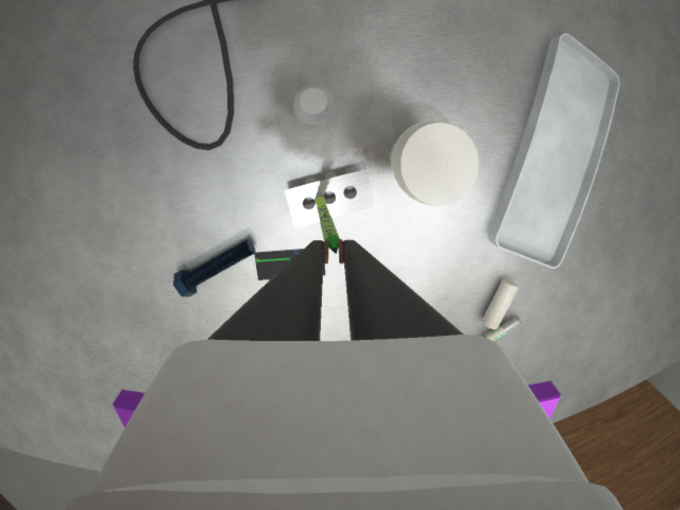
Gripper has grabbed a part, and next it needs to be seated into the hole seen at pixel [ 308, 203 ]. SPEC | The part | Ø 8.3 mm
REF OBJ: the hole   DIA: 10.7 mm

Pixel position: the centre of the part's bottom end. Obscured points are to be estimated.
(319, 198)
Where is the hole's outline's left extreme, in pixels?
(302, 203)
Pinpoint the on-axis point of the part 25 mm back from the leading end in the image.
(321, 204)
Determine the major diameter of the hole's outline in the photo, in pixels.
12
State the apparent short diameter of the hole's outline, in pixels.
12
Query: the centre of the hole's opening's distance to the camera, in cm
29.9 cm
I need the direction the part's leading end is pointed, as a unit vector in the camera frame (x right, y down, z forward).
[-0.11, -0.34, 0.93]
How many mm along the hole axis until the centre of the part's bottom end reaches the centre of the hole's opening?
Hard to tell from nearly end-on: about 0 to 6 mm. A side view would settle it.
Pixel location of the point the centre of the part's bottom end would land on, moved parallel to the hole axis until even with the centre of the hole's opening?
(319, 197)
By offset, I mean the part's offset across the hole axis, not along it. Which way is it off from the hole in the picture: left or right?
Right
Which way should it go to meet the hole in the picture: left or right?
Left
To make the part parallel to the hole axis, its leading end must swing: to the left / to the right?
Right
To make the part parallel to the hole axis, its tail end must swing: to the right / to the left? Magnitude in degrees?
2 degrees left
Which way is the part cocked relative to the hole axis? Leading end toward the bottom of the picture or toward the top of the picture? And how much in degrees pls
1 degree up
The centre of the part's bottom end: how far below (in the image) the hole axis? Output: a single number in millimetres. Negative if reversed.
-5
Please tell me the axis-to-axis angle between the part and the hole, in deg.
2
